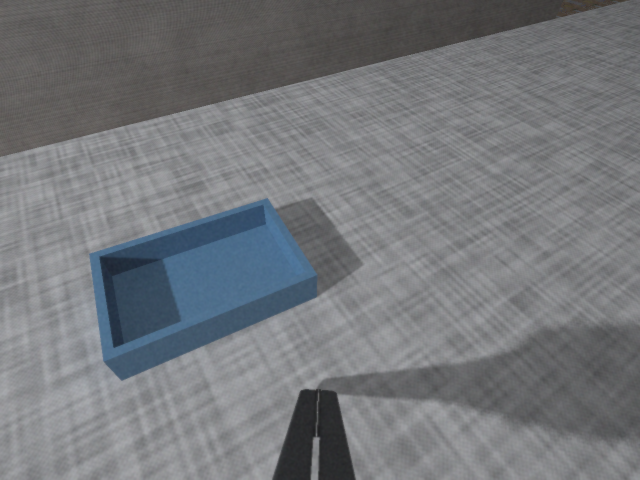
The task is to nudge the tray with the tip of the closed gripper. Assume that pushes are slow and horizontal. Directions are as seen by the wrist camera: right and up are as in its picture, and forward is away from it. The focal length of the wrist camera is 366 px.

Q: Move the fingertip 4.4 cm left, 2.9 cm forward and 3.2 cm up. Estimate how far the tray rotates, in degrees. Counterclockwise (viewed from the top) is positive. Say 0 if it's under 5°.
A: 0
